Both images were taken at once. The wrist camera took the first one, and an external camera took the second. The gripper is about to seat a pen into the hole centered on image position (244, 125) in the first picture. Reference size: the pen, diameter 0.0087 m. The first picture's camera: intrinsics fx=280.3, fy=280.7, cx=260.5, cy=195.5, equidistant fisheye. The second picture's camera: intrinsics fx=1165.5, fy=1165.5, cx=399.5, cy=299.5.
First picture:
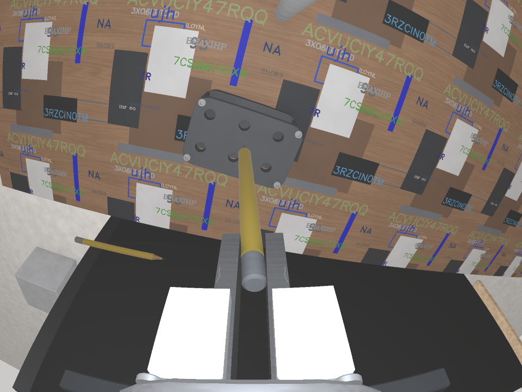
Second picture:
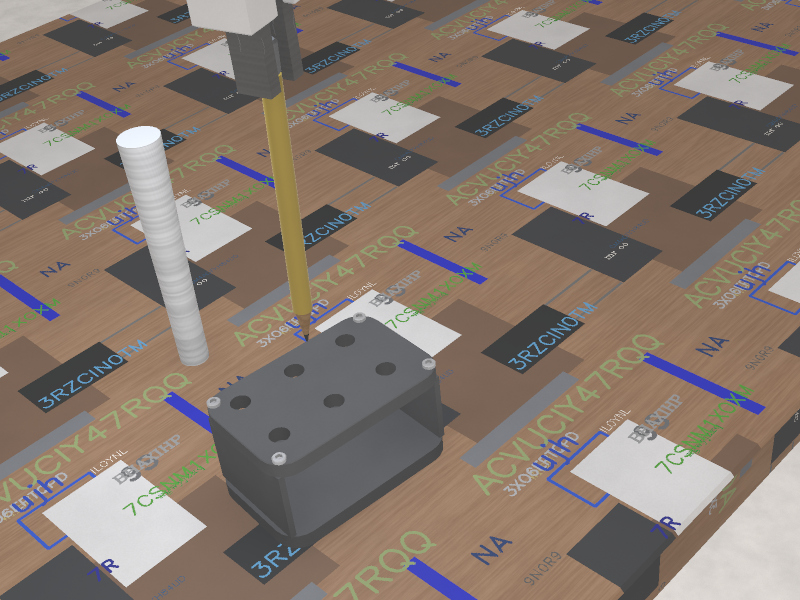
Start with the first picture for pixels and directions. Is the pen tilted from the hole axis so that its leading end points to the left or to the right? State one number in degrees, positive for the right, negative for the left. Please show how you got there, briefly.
Leading end at (243, 145)
50 mm back along its center line: (245, 172)
If it were straight, that would be at (241, 173)
The difference has a component of 4.3 px to the right
At about 1.68 px/mm, that's 4.3 / 1.68 = 2.6 mm
Its rear end leans asin(2.6 / 50) = 3° that way, so its leading end points to the left
Answer: -3

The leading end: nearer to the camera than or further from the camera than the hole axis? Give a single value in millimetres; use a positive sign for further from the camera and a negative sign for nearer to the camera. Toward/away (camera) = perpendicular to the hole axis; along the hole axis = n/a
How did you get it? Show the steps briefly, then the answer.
The first picture: leading end at (243, 145), hole at (244, 125)
The second picture: leading end at (307, 340), hole at (294, 370)
Let g be the gap along the axis, d the offset away from the first picture's camera, and s the offset to the right in the first picture
s ≈ 1.2 mm
In the first picture it looks 15.5 mm out along the axis: 0.26 g + 0.97 d - 0.01 s = 15.5
In the second picture it looks 11.7 mm out along the axis: 0.77 g - 0.47 d + 0.43 s = 11.7
Solving: g = 20.9 mm, d = 10.4 mm
Answer: 10.4
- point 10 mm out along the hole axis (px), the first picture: (244, 128)
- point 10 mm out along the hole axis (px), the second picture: (290, 353)
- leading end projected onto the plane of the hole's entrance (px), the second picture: (313, 376)
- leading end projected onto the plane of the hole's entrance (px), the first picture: (244, 137)

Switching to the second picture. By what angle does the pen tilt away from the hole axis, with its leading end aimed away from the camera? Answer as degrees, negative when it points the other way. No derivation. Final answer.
-2

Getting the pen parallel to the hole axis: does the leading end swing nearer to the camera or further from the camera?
further
